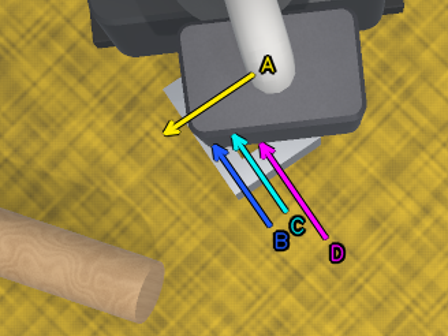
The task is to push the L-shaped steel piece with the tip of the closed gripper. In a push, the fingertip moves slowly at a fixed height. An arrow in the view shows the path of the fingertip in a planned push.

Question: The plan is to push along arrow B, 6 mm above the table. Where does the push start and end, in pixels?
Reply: From [269, 225] to [214, 146]

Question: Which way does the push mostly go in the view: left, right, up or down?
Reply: up

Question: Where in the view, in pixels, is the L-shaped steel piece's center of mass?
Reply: [238, 143]

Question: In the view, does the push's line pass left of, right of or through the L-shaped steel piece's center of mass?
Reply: Left of it

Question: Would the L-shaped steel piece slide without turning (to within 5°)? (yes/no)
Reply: no
